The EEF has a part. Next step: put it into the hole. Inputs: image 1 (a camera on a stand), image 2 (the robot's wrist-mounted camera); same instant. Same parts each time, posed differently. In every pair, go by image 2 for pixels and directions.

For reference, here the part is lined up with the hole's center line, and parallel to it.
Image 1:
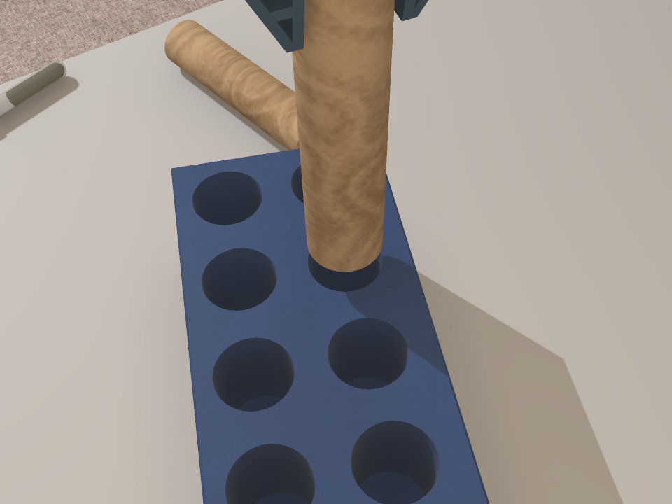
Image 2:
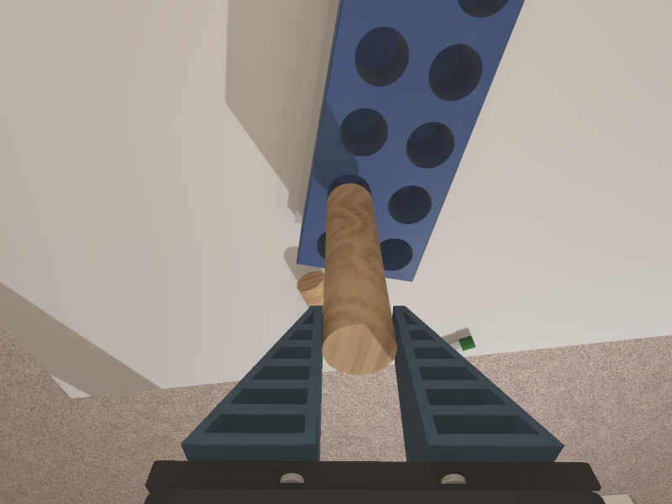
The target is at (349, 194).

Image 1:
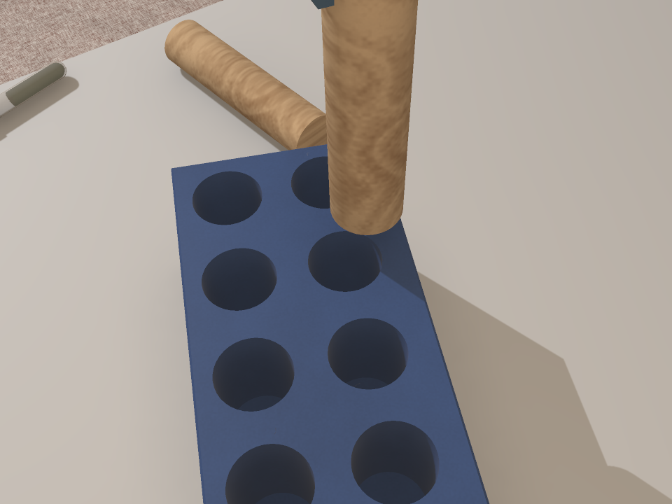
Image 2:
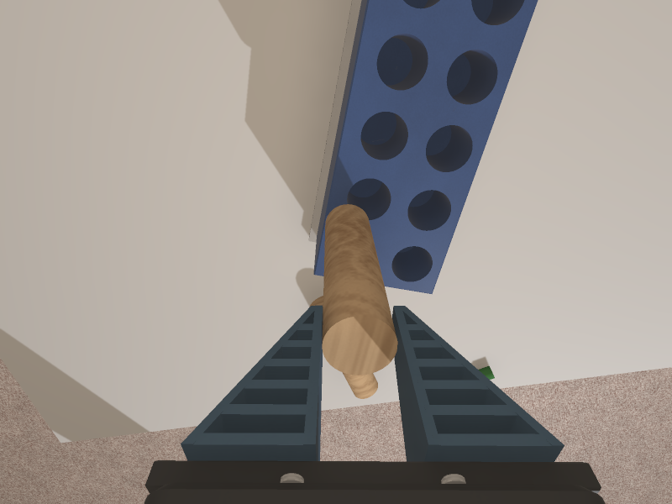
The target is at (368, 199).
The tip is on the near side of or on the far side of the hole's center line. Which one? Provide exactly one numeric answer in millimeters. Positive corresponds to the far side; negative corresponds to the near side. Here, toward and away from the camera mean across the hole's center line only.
9

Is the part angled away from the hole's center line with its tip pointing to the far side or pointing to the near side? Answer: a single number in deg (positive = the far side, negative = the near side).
0

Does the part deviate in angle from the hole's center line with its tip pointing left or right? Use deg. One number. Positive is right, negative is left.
0

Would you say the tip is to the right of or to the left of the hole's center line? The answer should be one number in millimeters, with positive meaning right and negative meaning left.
-14

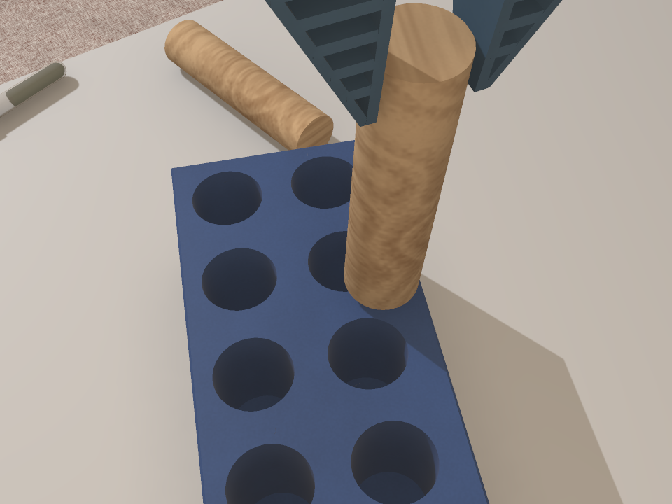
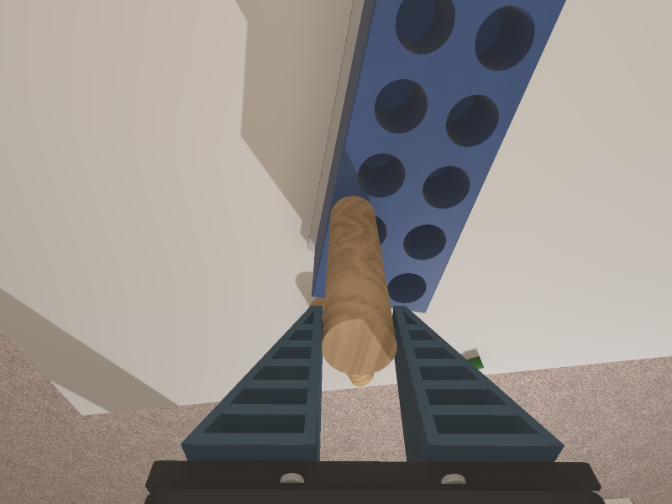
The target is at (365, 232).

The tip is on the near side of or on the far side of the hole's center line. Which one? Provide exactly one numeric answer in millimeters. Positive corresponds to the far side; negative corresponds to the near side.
-13

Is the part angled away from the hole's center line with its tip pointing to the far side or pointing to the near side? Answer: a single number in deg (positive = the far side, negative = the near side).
5

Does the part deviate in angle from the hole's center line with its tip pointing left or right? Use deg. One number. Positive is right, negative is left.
1

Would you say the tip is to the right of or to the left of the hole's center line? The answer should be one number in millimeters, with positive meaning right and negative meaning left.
-6

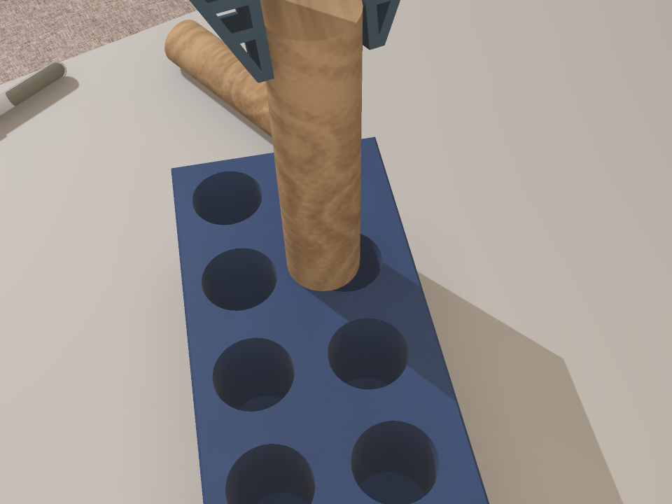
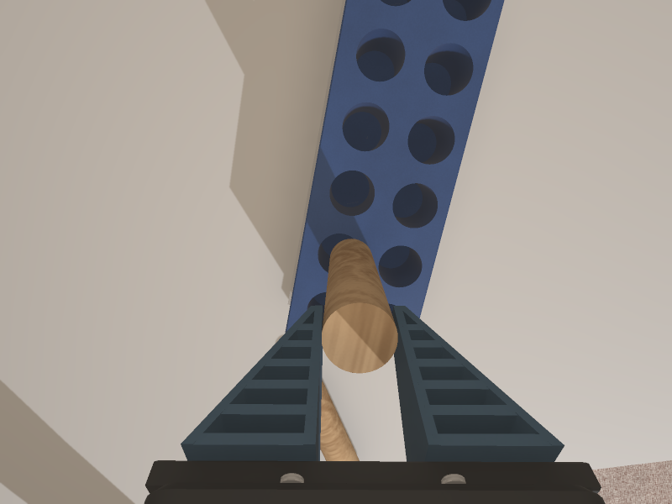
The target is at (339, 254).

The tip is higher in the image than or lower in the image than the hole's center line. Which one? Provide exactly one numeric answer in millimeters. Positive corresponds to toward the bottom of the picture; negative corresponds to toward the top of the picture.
3

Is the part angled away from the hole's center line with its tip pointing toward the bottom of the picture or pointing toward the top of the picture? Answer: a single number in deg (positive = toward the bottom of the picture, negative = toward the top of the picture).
0

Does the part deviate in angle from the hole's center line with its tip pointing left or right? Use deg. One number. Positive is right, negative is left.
0

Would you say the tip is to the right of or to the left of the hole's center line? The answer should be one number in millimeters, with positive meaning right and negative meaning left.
7

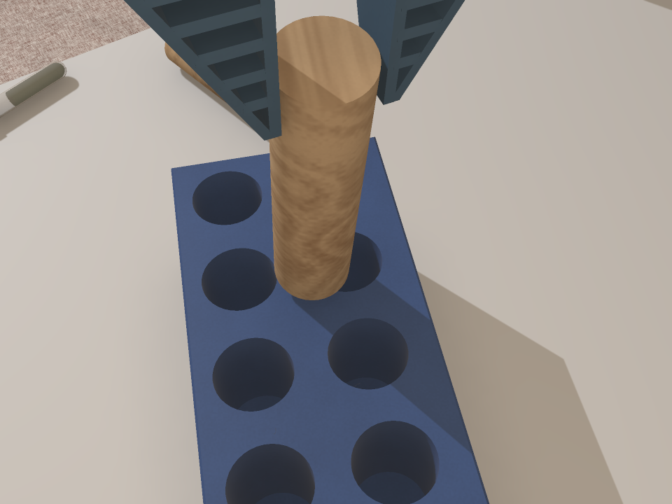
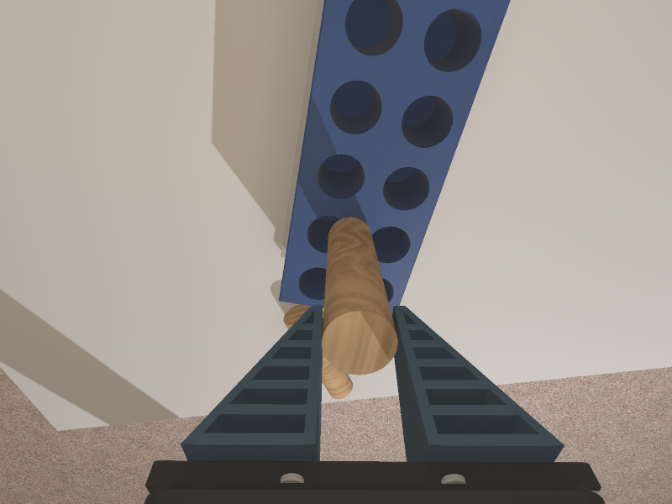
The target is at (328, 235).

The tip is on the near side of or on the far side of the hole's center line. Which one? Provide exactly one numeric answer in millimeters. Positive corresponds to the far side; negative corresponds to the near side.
0

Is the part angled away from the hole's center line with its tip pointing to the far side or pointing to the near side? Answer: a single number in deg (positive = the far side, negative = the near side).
10

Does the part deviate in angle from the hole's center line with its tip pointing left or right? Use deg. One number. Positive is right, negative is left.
0

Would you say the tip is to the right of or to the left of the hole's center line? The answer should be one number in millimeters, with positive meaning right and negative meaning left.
12

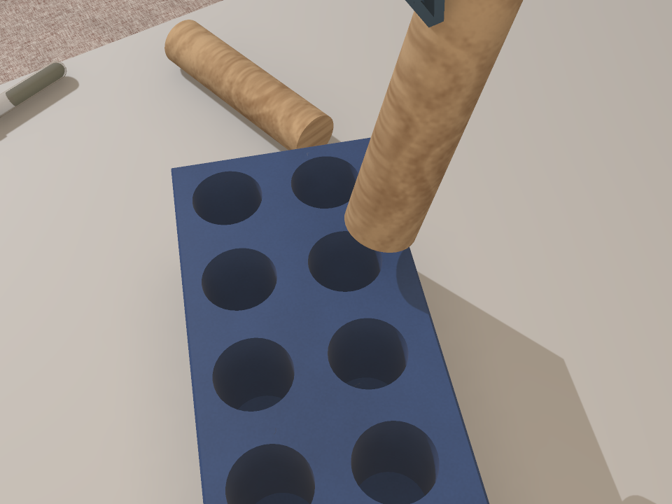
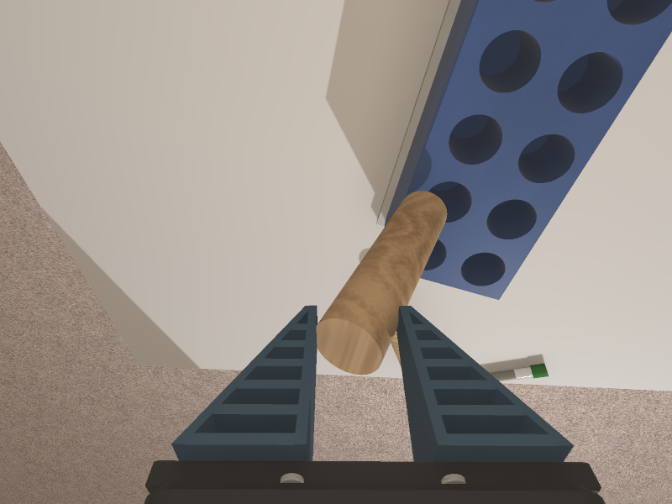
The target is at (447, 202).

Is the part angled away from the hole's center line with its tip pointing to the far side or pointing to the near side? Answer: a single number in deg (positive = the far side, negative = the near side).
4

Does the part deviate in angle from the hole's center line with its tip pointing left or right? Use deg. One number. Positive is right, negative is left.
15

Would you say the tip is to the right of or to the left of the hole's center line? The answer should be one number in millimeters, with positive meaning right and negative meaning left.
-13
